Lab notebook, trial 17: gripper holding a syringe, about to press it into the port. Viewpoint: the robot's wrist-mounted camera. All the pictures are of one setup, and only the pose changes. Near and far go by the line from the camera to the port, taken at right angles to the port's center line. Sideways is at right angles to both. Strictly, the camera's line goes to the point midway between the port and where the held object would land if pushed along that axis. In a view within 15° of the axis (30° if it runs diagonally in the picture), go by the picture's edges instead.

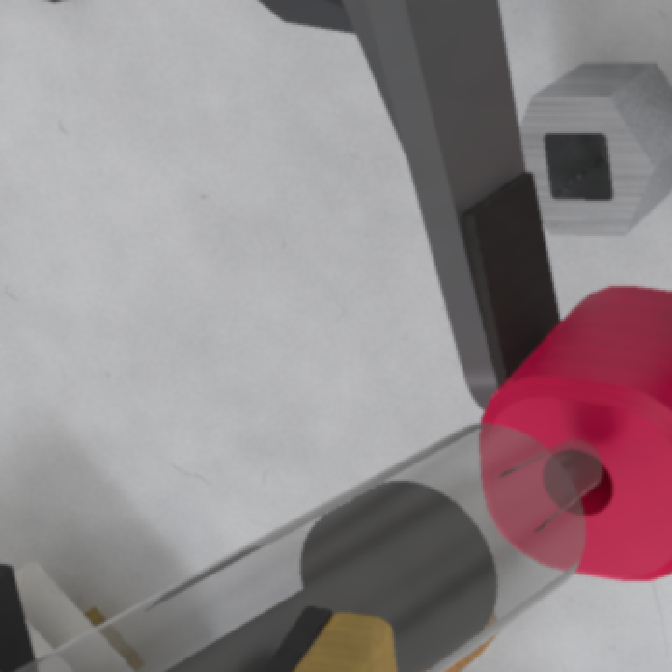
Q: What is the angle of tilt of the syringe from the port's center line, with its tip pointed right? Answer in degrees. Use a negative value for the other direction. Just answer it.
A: 12

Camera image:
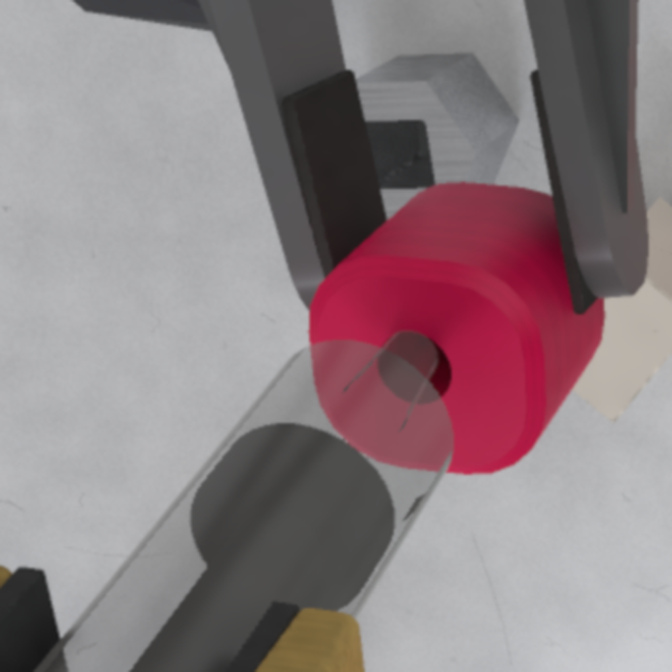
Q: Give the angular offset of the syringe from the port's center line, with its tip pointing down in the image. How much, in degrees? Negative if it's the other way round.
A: -6

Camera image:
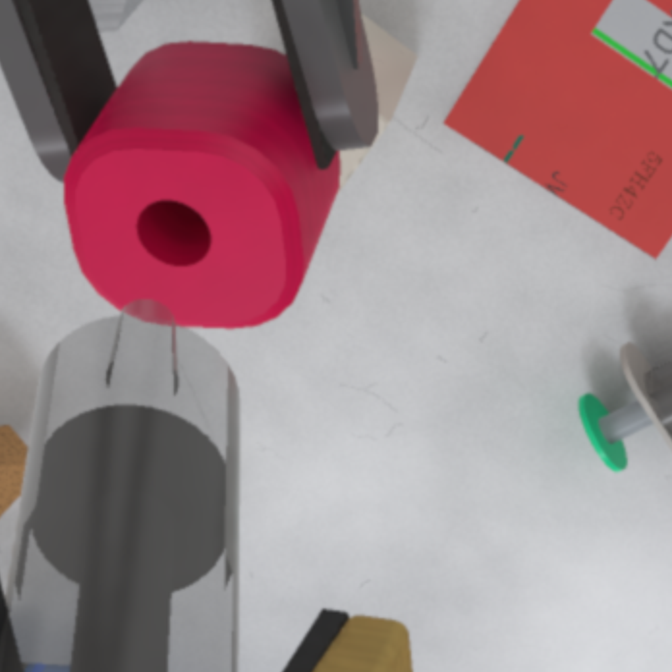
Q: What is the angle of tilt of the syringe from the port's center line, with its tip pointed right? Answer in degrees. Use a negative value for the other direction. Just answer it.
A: -10

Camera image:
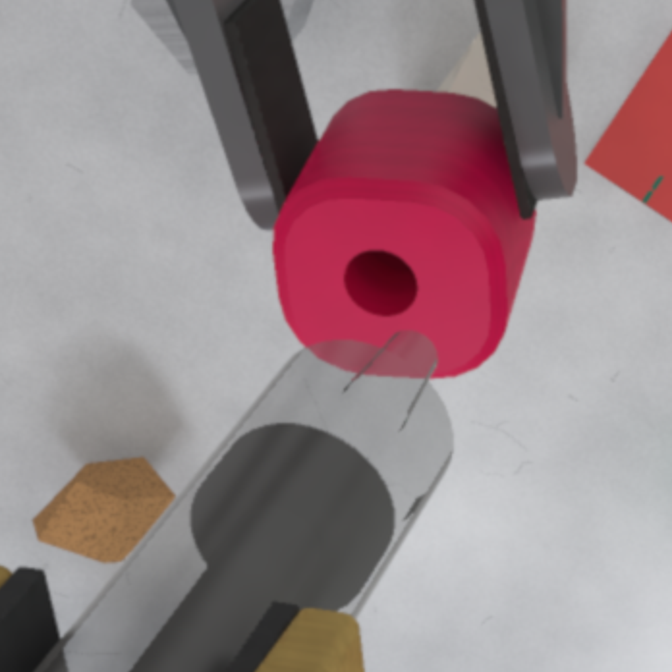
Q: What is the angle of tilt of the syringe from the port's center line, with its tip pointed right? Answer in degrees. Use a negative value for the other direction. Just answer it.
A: 8

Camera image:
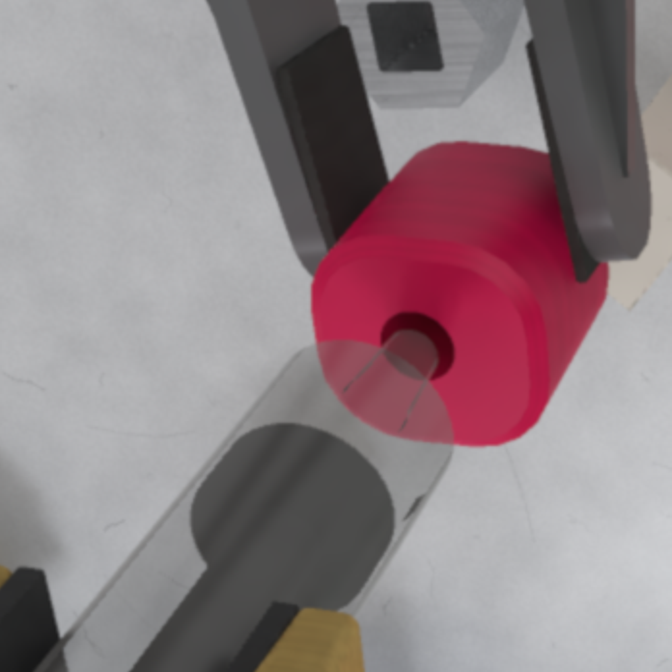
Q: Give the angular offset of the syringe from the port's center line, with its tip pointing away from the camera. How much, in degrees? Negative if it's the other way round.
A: 0
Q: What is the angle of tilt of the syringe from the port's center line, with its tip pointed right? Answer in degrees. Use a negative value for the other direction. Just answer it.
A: 0

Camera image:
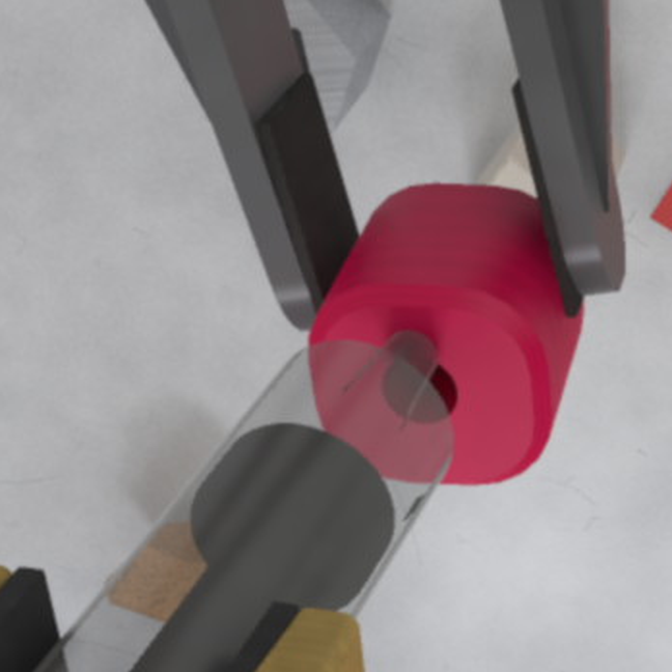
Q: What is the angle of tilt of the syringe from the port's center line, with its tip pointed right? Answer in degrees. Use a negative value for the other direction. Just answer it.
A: 6

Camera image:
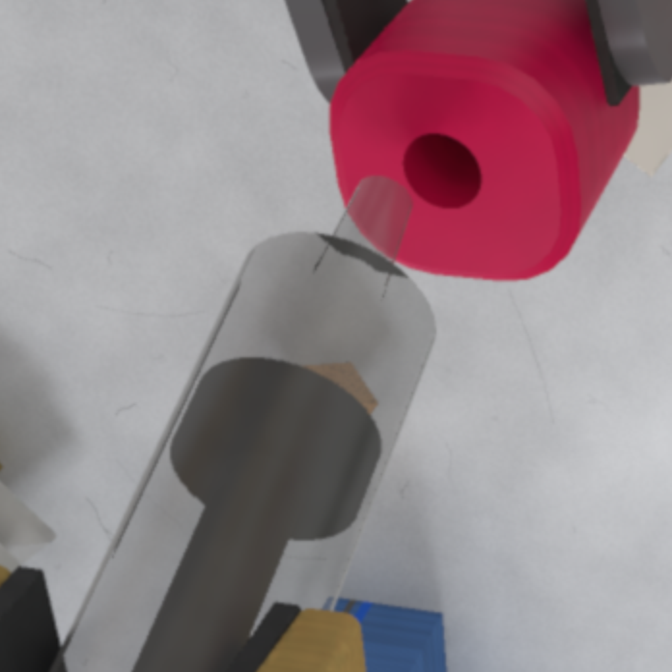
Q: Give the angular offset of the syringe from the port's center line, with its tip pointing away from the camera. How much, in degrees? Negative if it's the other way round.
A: -13
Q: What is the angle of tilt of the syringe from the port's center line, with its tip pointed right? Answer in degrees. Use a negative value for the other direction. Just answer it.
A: -9

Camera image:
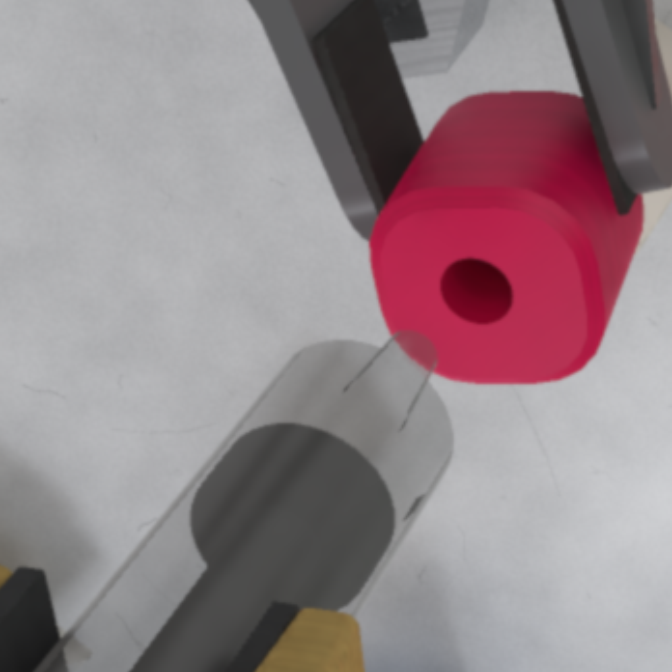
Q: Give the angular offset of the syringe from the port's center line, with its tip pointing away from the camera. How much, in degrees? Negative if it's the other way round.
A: 0
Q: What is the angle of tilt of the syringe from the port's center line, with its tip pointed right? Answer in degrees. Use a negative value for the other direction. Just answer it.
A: 4
